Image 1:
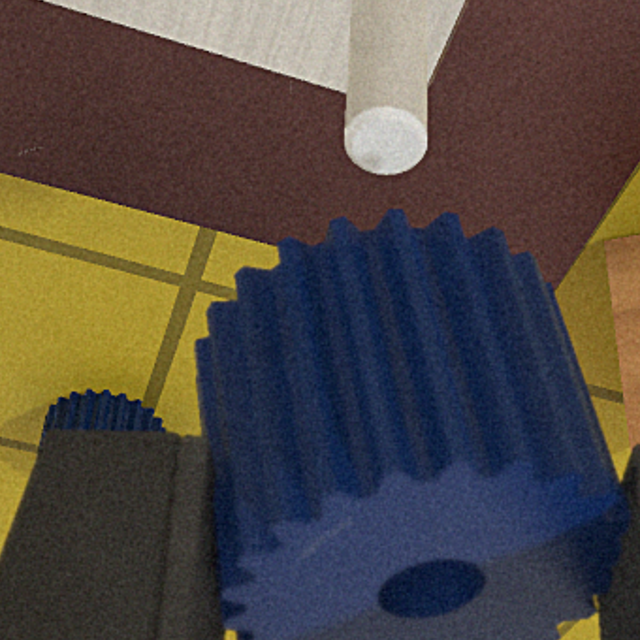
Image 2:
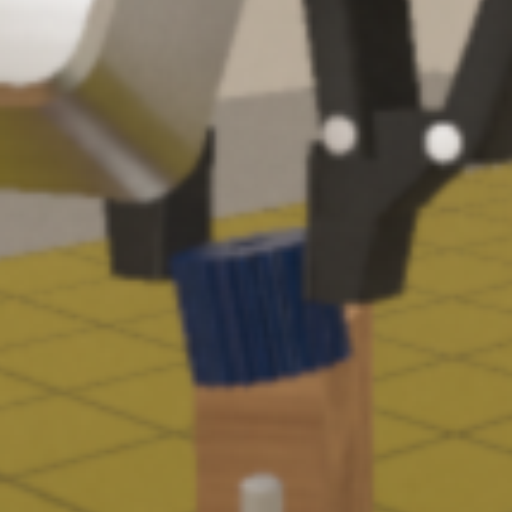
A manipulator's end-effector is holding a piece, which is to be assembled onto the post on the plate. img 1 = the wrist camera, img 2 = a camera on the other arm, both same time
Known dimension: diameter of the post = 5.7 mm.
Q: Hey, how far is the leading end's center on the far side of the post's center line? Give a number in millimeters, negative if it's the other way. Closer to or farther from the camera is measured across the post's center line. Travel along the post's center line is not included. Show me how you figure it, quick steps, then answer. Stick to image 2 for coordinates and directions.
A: Image 2: leading end at [273, 367], post at [262, 481]
Image 1: leading end at [377, 350], post at [385, 146]
Let g be the gap along the axis, d the offset away from image 2's camera, and s the offset to the right in image 2
s ≈ 1.9 mm
In image 2 it looks 15.7 mm out along the axis: 0.95 g + 0.33 d = 15.7
In image 1 it looks -0.2 mm across the axis (right is positive): 0.51 d - 0.86 s = -0.2
Solving: g = 15.5 mm, d = 2.8 mm
Final answer: 2.8

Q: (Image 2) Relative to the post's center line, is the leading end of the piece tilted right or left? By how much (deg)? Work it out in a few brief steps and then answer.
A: Leading end at [273, 367]
10 mm back along its center line: [260, 298]
If it were straight, that would be at [271, 298]
The difference has a component of 11.4 px left
At about 7.15 px/mm, that's 11.4 / 7.15 = 1.6 mm
Its back end leans asin(1.6 / 10) = 9° that way, so its leading end points right
Final answer: Right, 9 deg

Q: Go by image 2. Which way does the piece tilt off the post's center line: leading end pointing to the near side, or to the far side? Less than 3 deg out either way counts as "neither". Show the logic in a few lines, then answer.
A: If it were straight, the piece would be seen about 74° from end-on
It's seen about 79° from end-on
Its back end leans 79 - 74 = 5° to the far side, so its leading end points to the near side
Final answer: Near side
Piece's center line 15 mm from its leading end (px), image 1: [421, 547]
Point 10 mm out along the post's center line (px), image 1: [383, 249]
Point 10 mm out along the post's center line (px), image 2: [260, 412]
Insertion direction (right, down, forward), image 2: [0.01, 0.97, 0.24]
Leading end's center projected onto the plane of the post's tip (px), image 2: [275, 474]
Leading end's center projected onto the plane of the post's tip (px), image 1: [381, 184]
